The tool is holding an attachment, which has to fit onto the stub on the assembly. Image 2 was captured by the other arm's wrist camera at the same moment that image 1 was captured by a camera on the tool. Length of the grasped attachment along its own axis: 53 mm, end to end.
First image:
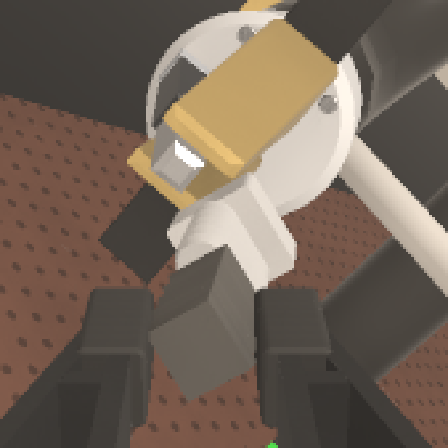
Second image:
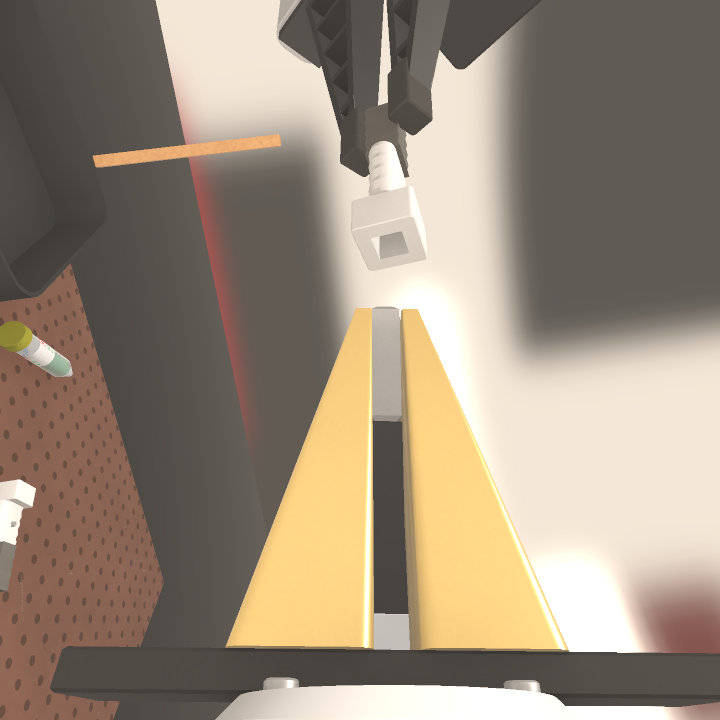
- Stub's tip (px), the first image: [177, 169]
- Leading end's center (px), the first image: [236, 230]
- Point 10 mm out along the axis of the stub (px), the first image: [176, 187]
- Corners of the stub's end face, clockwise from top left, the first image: [175, 154], [193, 168], [179, 185], [161, 171]
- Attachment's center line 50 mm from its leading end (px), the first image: [200, 342]
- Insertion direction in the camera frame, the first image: [0.00, -0.28, 0.96]
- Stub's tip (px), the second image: [384, 310]
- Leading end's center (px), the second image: [390, 245]
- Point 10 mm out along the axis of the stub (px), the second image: [384, 278]
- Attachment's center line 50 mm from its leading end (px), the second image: [386, 125]
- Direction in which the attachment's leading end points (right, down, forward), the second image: [0.00, 0.85, -0.53]
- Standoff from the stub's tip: 11 mm
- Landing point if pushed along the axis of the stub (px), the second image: [390, 285]
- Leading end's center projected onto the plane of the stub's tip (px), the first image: [234, 207]
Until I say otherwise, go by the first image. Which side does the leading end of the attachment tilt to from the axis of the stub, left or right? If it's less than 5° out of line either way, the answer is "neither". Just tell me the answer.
Right
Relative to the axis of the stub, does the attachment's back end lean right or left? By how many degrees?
Left, 6.9°
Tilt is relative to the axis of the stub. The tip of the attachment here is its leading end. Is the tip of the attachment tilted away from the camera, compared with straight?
Yes
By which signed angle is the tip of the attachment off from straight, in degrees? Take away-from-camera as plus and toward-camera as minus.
+5.2°
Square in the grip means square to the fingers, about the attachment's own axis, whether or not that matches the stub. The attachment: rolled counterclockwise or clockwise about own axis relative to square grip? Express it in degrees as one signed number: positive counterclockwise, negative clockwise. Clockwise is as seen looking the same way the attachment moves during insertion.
31.5
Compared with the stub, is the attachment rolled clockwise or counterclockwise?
Clockwise
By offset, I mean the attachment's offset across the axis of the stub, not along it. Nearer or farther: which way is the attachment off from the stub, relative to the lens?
Farther
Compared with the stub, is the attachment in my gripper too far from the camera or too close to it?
It's too far from the camera.
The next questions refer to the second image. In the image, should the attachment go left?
Yes
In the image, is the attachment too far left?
No
